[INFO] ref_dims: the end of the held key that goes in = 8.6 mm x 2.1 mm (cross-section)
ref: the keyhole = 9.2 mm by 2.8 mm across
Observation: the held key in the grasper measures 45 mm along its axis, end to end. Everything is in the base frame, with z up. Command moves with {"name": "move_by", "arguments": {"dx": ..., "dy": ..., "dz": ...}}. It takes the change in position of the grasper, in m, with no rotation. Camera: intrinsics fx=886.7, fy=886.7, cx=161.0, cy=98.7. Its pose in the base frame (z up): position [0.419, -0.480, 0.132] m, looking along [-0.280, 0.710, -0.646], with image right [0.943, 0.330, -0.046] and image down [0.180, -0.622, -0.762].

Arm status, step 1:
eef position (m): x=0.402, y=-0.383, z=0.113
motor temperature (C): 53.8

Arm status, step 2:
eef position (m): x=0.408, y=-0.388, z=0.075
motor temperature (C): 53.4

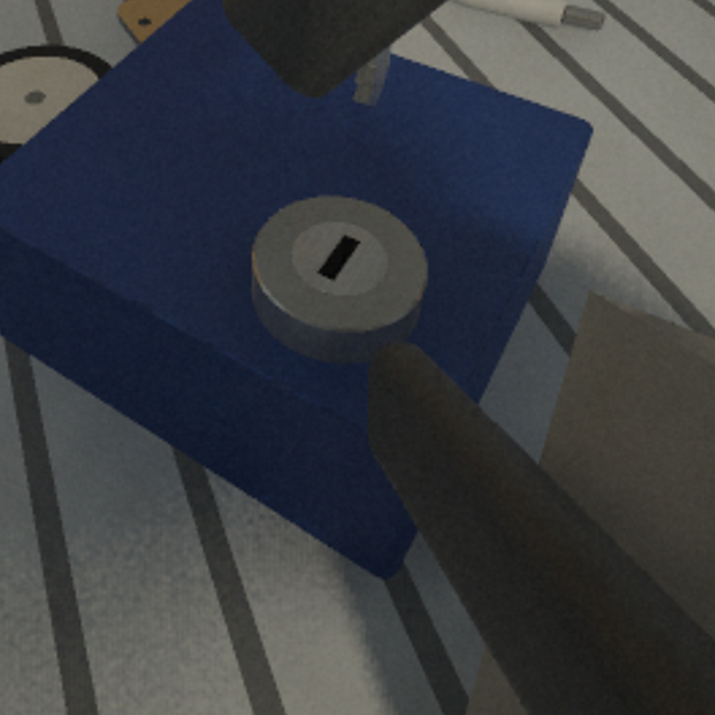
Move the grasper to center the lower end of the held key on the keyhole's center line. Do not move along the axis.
{"name": "move_by", "arguments": {"dx": -0.001, "dy": -0.004, "dz": 0.000}}
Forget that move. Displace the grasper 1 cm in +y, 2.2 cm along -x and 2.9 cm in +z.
{"name": "move_by", "arguments": {"dx": -0.022, "dy": 0.010, "dz": 0.029}}
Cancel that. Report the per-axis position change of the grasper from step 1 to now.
x=0.006, y=-0.005, z=-0.038
